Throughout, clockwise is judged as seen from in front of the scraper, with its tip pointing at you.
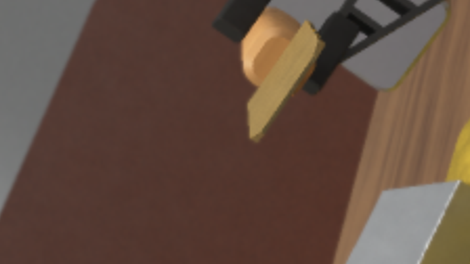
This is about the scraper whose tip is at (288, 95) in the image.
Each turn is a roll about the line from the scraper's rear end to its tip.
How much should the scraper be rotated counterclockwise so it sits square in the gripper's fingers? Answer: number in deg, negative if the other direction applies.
-1
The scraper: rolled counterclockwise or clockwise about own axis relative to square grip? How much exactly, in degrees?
Counterclockwise, 1°
